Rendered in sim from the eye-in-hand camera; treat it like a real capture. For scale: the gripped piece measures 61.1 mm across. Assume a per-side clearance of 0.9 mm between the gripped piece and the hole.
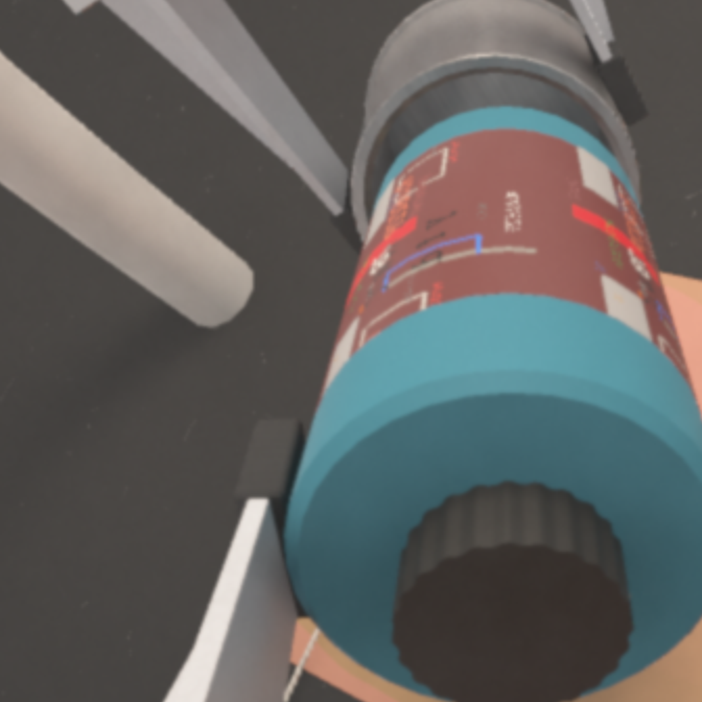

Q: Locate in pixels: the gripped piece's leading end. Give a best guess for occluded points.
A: [509, 238]

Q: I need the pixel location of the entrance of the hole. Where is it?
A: [498, 203]

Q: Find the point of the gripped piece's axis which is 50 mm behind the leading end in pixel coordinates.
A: [510, 346]

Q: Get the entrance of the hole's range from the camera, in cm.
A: 25.4 cm

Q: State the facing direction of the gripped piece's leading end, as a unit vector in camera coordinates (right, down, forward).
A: [-0.08, -0.57, 0.82]

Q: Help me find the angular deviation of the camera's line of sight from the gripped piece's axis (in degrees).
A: 23 degrees

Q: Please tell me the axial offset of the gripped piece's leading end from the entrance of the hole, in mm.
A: 25.6 mm

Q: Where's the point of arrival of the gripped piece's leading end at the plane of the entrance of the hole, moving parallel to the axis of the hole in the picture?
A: [506, 194]

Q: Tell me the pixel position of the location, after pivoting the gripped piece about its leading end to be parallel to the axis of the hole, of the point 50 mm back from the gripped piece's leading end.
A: [517, 354]

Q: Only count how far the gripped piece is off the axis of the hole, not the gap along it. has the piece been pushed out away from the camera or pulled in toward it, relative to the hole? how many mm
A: pulled in toward the camera, 2.3 mm

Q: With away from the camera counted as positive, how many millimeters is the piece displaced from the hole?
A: -2.3 mm

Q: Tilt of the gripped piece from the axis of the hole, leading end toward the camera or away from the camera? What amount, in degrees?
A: away, 2 degrees

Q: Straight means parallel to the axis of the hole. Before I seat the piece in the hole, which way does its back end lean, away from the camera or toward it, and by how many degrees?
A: Toward the camera, by 2 degrees.

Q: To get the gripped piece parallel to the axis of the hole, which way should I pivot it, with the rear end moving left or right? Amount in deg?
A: right, 1 degree

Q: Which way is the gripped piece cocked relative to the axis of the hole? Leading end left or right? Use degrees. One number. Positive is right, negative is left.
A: 1

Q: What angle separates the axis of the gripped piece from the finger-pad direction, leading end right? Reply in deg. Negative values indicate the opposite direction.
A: 1

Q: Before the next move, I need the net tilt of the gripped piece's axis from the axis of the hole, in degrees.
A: 2 degrees
